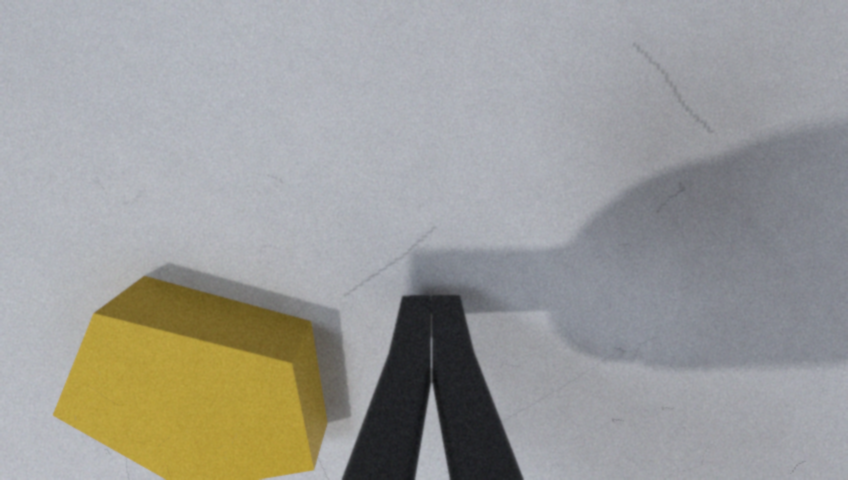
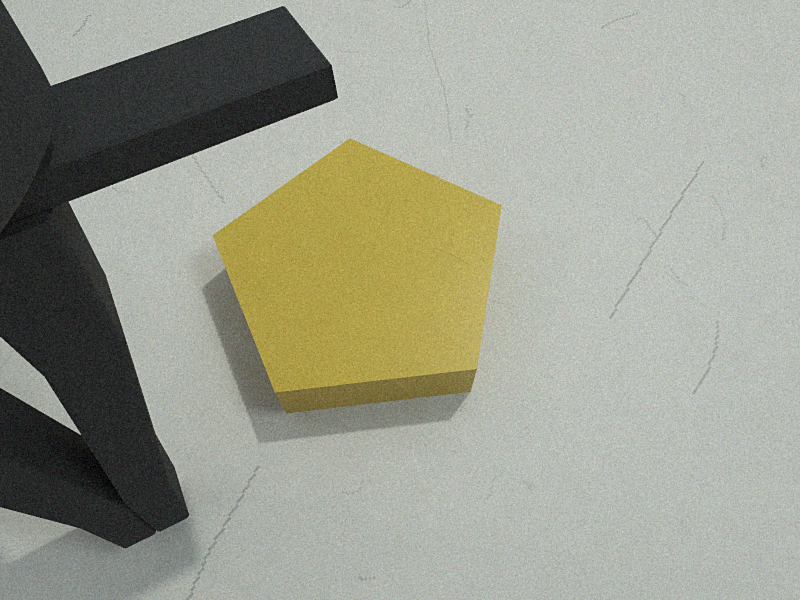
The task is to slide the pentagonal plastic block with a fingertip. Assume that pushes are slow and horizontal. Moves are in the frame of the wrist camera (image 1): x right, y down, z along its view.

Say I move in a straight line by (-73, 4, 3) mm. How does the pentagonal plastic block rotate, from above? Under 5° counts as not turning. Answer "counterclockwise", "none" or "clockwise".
counterclockwise

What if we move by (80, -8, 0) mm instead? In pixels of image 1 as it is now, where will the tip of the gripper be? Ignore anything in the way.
(715, 285)

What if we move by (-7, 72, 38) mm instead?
(410, 475)

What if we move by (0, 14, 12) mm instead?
(430, 347)
